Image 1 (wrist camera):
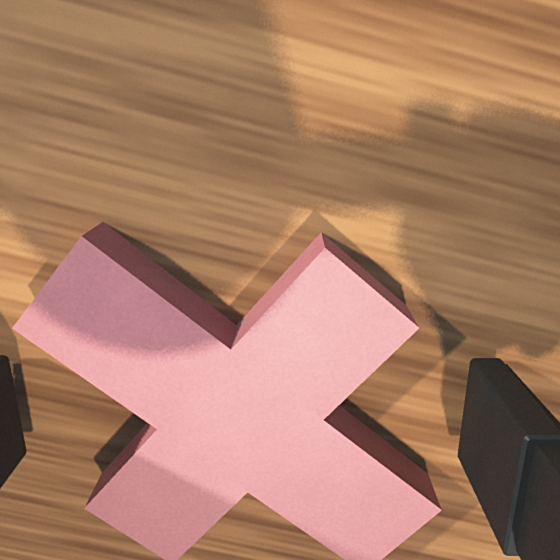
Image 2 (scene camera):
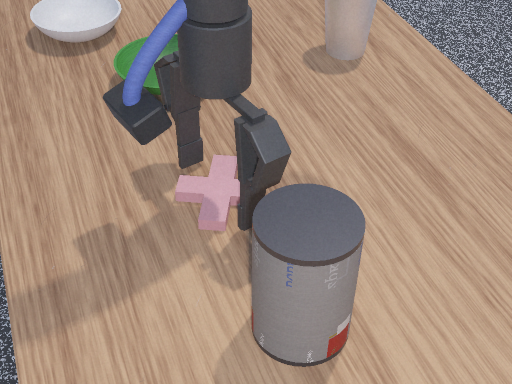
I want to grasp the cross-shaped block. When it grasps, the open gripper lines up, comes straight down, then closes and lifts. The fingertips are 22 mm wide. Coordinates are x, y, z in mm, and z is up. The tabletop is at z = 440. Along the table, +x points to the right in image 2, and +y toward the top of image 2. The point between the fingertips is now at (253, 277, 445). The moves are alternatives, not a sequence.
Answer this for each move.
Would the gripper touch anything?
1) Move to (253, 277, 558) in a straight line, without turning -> No
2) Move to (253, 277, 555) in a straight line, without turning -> No
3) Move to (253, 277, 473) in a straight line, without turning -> No
